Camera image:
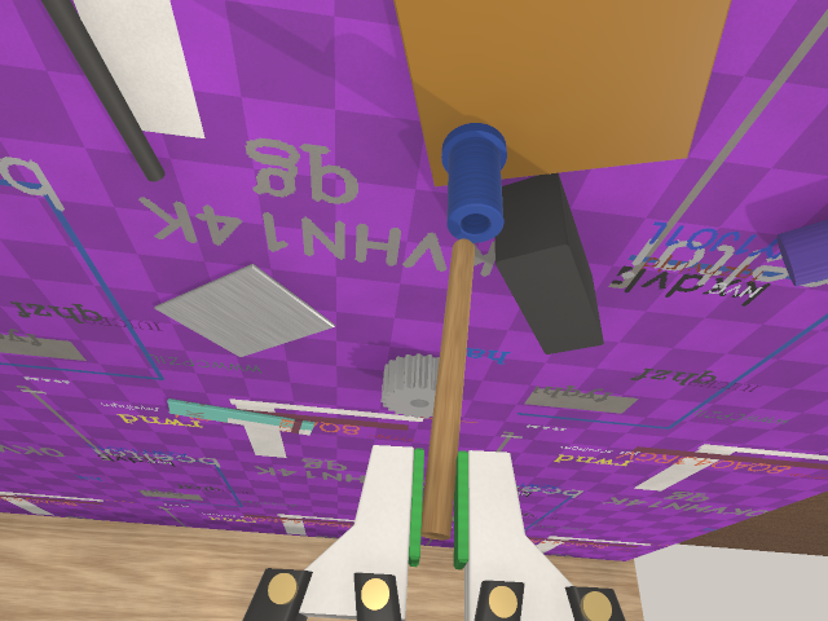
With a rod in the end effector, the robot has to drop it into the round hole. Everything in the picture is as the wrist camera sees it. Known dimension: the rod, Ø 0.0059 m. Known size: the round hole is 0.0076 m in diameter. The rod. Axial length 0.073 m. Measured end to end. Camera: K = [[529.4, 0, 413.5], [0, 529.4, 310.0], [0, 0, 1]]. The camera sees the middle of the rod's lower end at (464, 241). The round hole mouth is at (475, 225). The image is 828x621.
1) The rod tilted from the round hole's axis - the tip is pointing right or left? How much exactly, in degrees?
right, 4 degrees
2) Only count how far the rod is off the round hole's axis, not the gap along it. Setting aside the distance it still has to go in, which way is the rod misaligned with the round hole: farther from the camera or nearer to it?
Farther
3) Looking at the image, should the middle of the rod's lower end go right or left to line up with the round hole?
right
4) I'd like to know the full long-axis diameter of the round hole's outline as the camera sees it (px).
30 px
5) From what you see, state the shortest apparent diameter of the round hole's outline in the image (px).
20 px
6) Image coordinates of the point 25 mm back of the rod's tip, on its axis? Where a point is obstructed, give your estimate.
(456, 321)
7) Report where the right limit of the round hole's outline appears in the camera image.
(490, 224)
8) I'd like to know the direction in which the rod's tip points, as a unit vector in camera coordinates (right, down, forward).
[0.13, -0.82, 0.55]
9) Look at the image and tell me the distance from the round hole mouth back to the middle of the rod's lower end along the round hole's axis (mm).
2 mm
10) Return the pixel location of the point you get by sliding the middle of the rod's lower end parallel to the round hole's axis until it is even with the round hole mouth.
(464, 236)
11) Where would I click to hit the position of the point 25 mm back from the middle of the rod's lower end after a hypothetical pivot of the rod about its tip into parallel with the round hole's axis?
(464, 321)
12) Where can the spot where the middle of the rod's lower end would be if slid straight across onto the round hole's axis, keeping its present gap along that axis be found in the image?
(475, 230)
